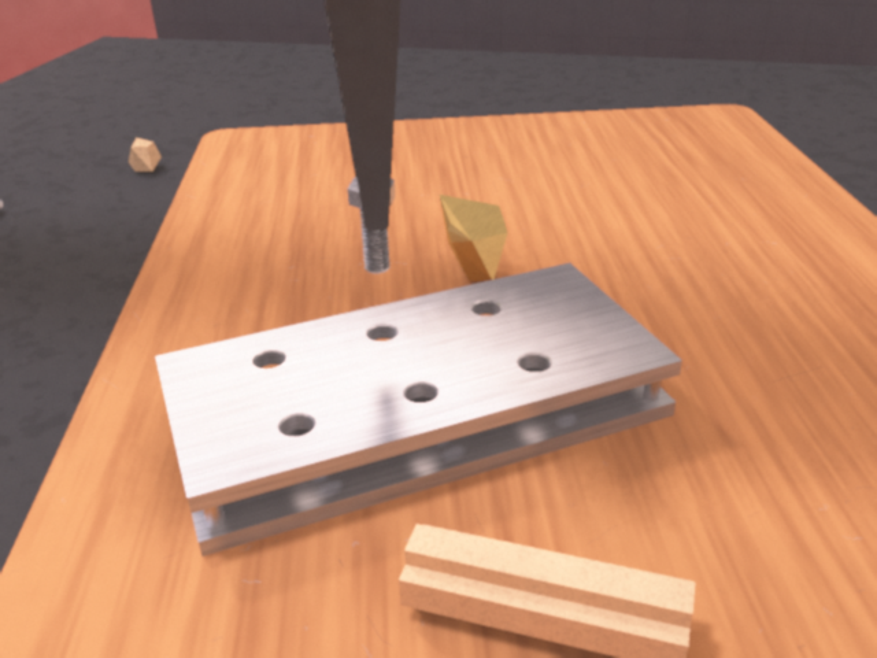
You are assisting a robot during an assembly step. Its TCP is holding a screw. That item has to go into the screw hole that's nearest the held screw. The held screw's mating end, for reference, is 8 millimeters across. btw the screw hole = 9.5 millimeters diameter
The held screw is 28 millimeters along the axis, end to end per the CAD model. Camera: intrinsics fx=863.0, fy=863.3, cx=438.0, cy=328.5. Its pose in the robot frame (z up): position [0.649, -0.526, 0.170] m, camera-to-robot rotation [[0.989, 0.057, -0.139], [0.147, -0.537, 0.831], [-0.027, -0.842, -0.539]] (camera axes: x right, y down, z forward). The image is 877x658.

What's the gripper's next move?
It's lined up and straight, so push it straight in.
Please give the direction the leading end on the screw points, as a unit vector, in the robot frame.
[0.00, 0.00, -1.00]
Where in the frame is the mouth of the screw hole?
[382, 332]
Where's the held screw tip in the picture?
[377, 267]
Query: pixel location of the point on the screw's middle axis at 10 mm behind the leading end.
[375, 238]
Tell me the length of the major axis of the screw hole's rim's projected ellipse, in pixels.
30
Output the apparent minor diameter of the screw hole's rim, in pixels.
16
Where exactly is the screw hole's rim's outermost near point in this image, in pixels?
[382, 340]
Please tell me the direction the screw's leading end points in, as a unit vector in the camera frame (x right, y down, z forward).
[0.03, 0.84, 0.54]
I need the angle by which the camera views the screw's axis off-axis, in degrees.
62
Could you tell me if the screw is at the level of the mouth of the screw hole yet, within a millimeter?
No
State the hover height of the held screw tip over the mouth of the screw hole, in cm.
2.35
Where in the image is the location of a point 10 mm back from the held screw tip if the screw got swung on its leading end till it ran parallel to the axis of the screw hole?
[375, 238]
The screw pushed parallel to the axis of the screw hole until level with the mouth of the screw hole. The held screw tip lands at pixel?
[382, 332]
